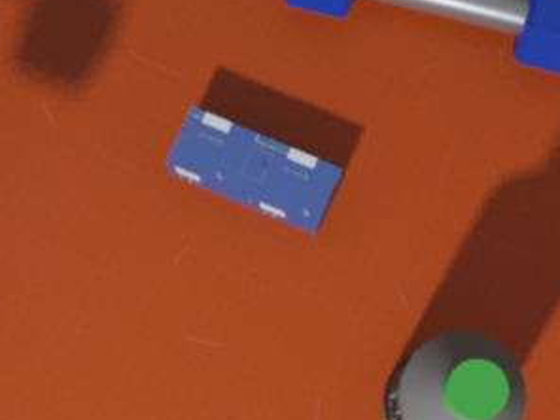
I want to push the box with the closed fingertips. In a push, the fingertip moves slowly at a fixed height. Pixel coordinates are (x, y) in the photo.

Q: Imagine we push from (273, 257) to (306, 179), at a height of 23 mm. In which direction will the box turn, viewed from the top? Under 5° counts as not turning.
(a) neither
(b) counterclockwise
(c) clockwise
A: b
